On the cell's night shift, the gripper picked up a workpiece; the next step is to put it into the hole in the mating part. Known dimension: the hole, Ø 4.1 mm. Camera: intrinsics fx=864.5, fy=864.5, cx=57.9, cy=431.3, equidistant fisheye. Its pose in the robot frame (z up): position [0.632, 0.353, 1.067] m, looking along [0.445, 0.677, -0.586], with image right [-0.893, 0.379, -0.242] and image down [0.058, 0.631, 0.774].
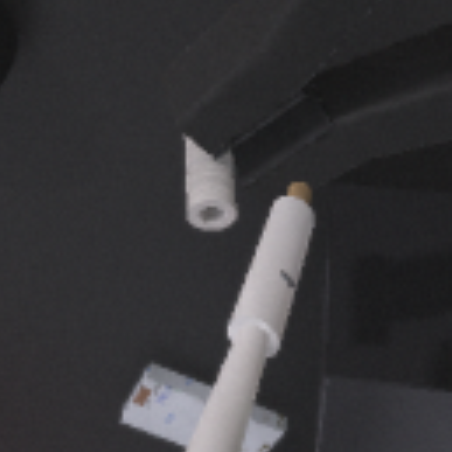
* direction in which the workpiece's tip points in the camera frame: [0.37, -0.71, 0.60]
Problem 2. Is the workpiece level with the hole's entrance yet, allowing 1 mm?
yes
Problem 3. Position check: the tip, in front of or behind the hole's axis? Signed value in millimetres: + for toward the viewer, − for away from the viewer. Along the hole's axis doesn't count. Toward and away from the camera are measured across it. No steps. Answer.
5.3
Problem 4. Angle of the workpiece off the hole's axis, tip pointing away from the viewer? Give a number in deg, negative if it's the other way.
20.3
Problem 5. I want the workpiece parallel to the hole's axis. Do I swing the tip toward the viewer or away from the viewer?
toward
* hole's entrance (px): (211, 215)
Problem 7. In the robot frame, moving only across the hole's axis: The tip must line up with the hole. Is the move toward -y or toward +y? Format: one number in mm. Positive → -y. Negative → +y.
-2.5
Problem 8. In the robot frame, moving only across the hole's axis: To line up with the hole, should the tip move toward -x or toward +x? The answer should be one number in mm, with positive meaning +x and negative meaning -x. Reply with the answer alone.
14.4
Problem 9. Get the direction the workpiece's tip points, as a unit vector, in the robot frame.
[-0.10, 0.10, -0.99]
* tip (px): (300, 192)
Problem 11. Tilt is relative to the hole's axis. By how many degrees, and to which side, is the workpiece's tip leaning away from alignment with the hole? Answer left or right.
13.9 degrees, right
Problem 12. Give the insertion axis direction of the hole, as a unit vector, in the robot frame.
[0.07, -0.29, -0.96]
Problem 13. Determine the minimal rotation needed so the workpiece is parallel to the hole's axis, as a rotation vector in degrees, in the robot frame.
[-22, -10, 1]
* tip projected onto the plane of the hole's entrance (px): (299, 187)
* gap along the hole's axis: 0.8 mm
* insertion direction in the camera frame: [0.06, -0.92, 0.40]
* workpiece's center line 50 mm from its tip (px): (219, 435)
